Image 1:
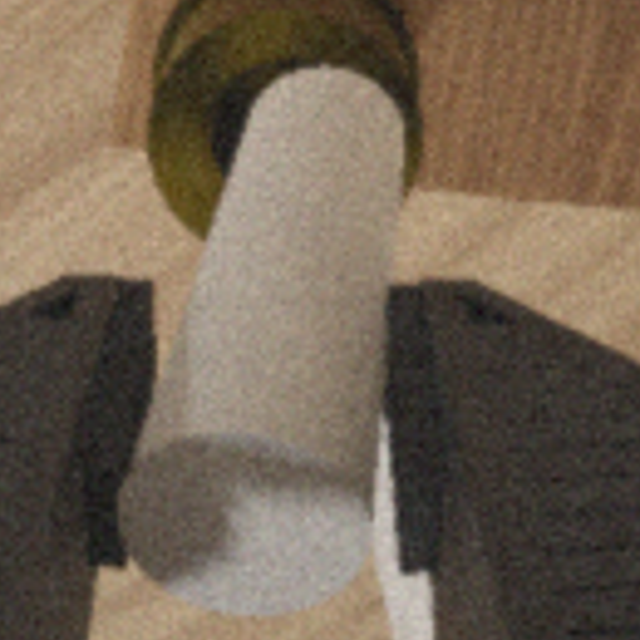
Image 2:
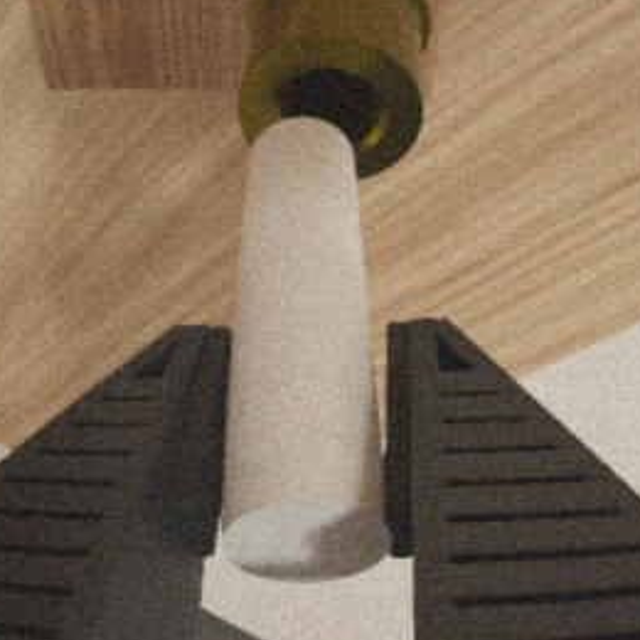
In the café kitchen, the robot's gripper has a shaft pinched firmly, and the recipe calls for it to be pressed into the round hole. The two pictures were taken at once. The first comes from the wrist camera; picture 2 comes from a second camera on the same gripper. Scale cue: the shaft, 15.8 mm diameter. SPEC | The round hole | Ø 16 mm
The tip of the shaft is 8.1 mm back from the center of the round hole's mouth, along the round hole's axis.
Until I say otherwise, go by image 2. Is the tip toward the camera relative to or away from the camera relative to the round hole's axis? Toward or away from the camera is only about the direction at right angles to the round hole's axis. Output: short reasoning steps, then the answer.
Image 2: tip at (301, 162), round hole at (329, 115)
Image 1: tip at (325, 138), round hole at (285, 141)
Let g be the gap along the axis, d the offset away from image 2's camera, and s the offset to the right in image 2
s ≈ -3.4 mm
In image 2 it looks 7.6 mm out along the axis: 0.61 g + 0.79 d + 0.02 s = 7.6
In image 1 it looks -0.3 mm out along the axis: 0.27 g - 0.94 d - 0.2 s = -0.3
Solving: g = 8.2 mm, d = 3.4 mm
=> Away
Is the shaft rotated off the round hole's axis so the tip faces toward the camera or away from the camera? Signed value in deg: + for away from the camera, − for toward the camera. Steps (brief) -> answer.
Tip at (301, 162)
50 mm back along its center line: (303, 428)
If it were straight, that would be at (268, 465)
The difference has a component of 33.5 px toward the camera
At about 4.17 px/mm, that's 33.5 / 4.17 = 8.0 mm
Its tail end leans asin(8.0 / 50) = 9° that way, so its tip points away from the camera
=> +9
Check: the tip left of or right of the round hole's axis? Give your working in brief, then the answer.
Tip at (301, 162), round hole at (329, 115)
Gap along the axis ≈ 8.1 mm
Pushed straight in, it lands at (306, 129)
Its miss has a component of 21.5 px left
Scale that way ≈ 6.31 px/mm
Offset = 21.5 / 6.31 = 3.4 mm
=> Left
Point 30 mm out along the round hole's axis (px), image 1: (284, 232)
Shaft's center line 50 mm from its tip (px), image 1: (268, 412)
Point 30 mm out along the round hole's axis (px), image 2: (315, 257)
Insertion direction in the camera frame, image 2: [-0.02, -0.82, 0.57]
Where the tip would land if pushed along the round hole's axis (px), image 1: (323, 118)
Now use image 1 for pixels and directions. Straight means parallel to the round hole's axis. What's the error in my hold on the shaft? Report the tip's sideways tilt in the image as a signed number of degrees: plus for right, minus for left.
6°
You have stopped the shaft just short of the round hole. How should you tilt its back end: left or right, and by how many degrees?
Right, 6°
